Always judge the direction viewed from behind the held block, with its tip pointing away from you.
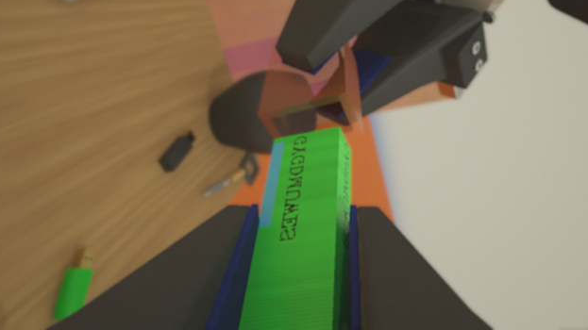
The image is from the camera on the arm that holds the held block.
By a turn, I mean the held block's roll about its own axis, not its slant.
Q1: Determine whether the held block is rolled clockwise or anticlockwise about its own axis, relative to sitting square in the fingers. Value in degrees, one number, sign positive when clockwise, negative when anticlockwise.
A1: -18.7
